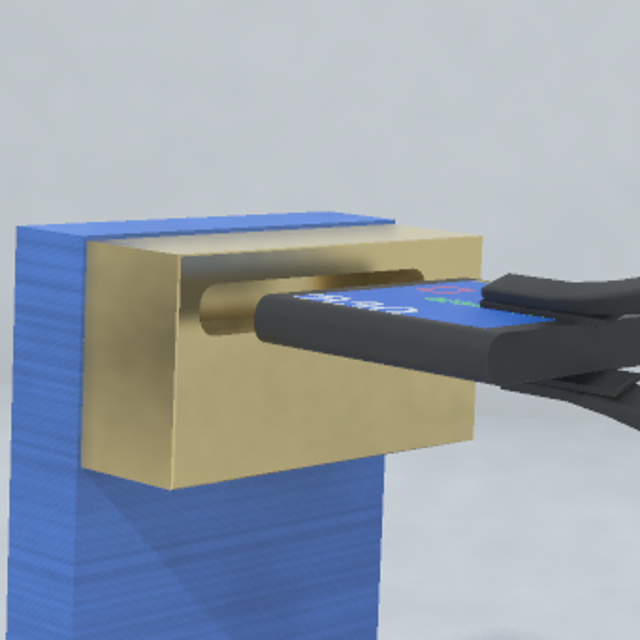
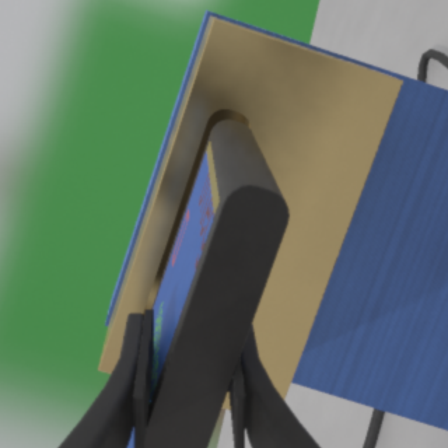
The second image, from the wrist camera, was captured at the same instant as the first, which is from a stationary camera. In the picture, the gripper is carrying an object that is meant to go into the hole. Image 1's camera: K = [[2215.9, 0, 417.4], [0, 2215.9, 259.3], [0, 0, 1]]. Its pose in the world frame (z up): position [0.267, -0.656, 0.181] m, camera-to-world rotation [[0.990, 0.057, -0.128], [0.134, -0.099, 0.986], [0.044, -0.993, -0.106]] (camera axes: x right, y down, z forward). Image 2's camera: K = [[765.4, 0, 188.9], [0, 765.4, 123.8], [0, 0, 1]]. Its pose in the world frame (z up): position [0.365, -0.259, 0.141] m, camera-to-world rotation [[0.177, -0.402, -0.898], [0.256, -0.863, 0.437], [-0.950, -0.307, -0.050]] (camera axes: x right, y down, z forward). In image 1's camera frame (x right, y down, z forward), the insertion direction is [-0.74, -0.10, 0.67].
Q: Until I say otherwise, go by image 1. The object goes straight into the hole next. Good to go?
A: Yes. It's lined up and straight, so guide it straight in.
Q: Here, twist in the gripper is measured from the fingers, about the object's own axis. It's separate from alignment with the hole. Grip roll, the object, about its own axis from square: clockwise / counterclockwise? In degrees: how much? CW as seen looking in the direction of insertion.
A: 18.1 degrees clockwise
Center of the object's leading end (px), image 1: [370, 308]
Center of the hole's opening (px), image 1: [318, 300]
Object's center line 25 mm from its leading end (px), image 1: [461, 323]
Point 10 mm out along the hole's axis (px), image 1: [352, 306]
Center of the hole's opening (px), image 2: [190, 240]
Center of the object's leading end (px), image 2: [190, 260]
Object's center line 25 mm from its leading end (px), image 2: [190, 304]
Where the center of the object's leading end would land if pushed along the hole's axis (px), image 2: [190, 239]
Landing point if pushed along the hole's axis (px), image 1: [319, 300]
